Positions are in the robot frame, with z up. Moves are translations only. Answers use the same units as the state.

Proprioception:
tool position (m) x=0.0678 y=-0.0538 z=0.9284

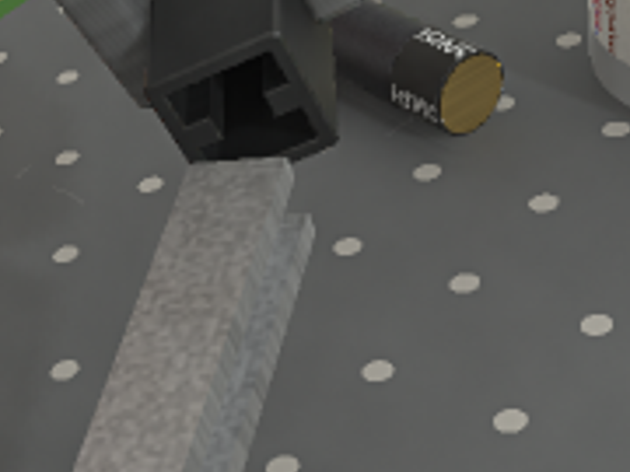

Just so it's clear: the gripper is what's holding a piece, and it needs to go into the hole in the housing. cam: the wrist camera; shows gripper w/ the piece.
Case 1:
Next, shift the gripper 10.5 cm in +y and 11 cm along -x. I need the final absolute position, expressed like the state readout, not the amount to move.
x=-0.0422 y=0.0512 z=0.9284
